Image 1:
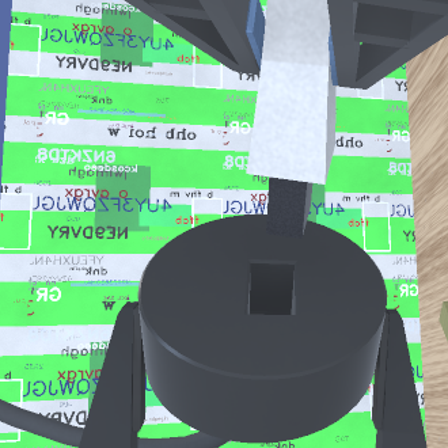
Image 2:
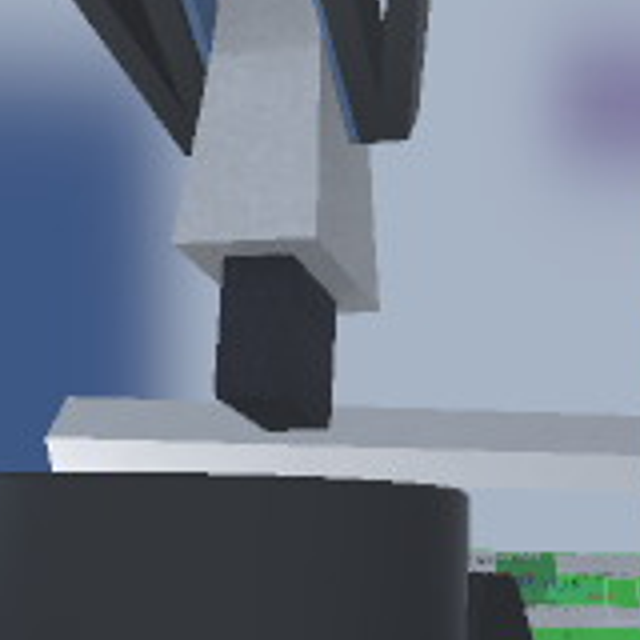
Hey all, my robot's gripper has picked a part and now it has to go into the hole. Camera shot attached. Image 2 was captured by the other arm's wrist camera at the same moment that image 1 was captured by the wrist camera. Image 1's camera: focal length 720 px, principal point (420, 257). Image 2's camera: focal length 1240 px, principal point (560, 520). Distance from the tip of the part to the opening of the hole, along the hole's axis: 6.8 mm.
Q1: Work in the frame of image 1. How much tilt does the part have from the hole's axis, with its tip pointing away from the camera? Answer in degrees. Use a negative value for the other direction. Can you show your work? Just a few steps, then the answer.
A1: If it were straight, the part would be seen about 53° from end-on
It's seen about 62° from end-on
Its rear end leans 62 - 53 = 9° away from the camera, so its tip points toward the camera
Final answer: -9
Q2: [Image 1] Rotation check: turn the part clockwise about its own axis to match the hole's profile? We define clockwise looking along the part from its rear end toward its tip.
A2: no
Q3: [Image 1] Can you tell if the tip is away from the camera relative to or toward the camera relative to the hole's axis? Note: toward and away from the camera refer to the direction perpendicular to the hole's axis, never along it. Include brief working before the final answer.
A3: Image 1: tip at (289, 221), hole at (272, 286)
Image 2: tip at (274, 415), hole at (214, 489)
Let g be the gap along the axis, d the offset away from image 1's camera, and s the offset to the right in image 1
s ≈ 2.2 mm
In image 1 it looks 11.3 mm out along the axis: 0.74 g + 0.67 d - 0.01 s = 11.3
In image 2 it looks 6.4 mm out along the axis: 1.0 g - 0.05 d + 0.01 s = 6.4
Solving: g = 6.8 mm, d = 9.3 mm
Final answer: away
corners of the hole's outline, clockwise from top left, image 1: (250, 261), (294, 262), (295, 313), (247, 312)
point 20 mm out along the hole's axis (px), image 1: (276, 188)
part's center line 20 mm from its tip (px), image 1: (297, 112)
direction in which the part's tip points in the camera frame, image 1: [-0.16, 0.85, 0.50]
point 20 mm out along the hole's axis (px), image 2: (217, 233)
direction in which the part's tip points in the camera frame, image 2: [-0.02, 0.98, -0.18]
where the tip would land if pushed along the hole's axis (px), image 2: (273, 495)
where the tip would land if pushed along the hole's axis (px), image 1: (287, 252)
